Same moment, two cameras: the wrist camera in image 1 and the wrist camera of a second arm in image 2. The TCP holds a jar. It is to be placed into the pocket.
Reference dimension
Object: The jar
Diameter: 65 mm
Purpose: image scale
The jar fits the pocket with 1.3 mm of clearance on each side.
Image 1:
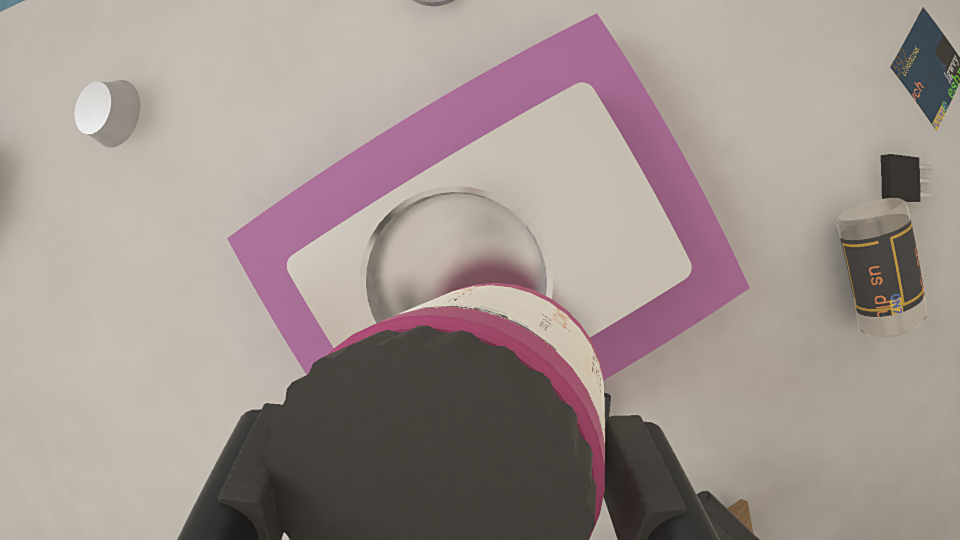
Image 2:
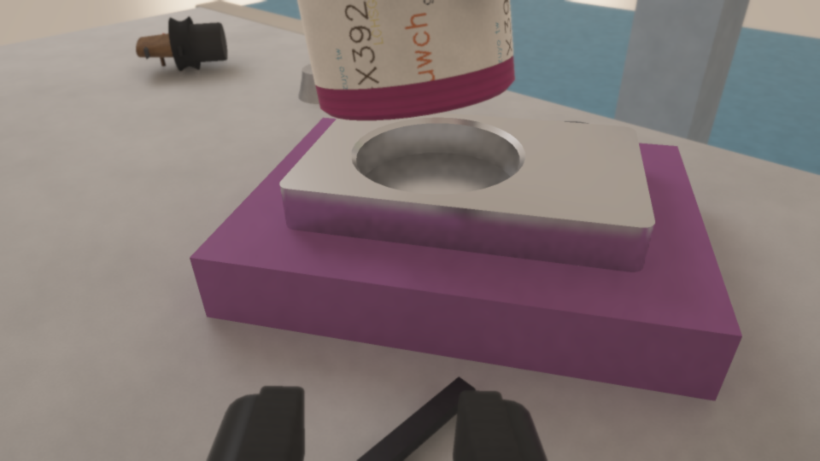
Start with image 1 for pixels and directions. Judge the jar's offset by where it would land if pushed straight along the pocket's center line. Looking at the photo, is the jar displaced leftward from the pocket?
No
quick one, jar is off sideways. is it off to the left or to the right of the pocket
to the right
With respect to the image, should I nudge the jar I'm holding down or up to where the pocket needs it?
up
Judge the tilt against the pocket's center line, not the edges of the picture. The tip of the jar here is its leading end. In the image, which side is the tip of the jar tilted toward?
Right
